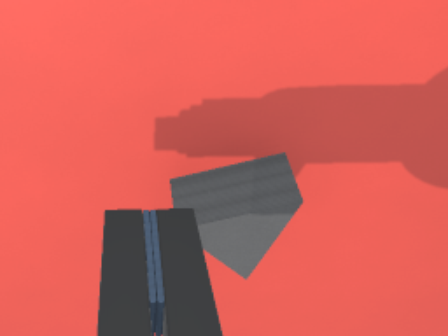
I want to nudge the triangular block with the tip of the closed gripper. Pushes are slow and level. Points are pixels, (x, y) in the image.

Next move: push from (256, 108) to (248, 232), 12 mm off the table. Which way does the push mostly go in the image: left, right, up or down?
down

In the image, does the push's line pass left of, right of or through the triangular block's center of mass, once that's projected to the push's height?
Right of it

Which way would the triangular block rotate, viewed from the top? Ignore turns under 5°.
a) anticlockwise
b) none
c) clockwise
c
